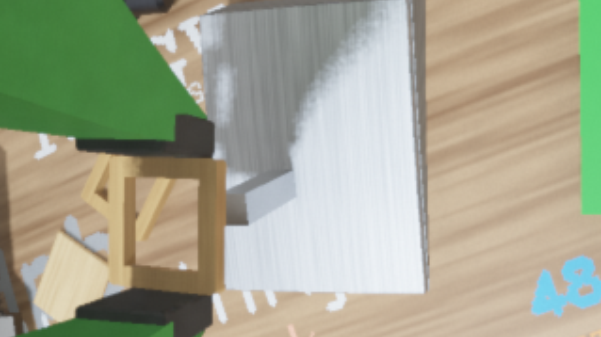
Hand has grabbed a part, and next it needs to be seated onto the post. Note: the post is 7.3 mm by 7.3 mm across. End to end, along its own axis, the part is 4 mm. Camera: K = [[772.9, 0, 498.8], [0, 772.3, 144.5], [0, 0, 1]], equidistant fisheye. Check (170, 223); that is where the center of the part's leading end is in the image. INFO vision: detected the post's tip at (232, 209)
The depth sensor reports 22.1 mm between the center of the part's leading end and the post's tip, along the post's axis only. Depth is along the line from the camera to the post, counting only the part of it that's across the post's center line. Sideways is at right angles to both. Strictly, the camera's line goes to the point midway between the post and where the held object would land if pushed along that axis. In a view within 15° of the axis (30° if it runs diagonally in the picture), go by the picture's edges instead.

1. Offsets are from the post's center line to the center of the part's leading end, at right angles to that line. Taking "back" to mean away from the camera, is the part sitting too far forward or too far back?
too far back
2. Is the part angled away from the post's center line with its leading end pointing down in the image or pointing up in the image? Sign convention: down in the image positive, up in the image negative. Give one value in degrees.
+11
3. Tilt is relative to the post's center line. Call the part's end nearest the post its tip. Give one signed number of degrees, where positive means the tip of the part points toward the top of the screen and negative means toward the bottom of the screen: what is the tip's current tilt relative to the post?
-11
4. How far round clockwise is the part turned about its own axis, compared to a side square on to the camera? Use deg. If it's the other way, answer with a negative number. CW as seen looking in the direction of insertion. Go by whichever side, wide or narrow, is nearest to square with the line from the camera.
+6
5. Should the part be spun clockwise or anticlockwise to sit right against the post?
anticlockwise
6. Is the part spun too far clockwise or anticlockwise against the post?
clockwise
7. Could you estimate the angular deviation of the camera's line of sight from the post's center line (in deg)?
29°
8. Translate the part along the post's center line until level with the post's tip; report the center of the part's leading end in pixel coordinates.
(218, 200)
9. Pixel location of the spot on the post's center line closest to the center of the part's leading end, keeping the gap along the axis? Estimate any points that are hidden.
(186, 234)
